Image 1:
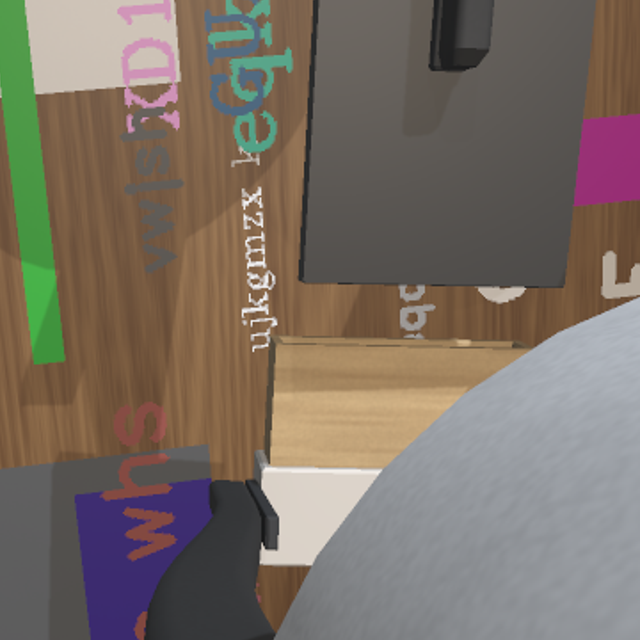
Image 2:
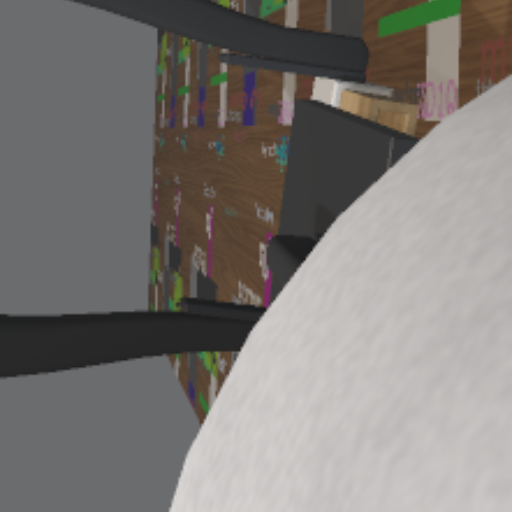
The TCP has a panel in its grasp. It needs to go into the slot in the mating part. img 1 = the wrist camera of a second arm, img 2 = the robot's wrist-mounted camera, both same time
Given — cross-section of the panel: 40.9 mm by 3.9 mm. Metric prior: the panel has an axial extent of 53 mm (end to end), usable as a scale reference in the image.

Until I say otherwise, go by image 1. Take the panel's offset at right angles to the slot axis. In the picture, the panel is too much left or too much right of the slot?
Too much right
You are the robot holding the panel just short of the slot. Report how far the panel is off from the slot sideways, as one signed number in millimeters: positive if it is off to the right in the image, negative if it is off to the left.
+3.9 mm
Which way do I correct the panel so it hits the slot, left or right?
left
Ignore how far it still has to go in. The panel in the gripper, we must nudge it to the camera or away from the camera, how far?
Away from the camera, 17.1 mm.
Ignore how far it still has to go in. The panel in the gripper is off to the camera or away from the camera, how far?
To the camera, 17.1 mm.
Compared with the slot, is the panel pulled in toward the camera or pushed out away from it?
Pulled in
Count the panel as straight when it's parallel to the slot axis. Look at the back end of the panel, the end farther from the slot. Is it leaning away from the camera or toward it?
Away
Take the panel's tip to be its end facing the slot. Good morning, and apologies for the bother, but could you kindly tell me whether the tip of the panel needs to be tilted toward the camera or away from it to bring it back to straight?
Away
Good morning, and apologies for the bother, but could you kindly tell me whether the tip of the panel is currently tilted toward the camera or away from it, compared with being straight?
Toward
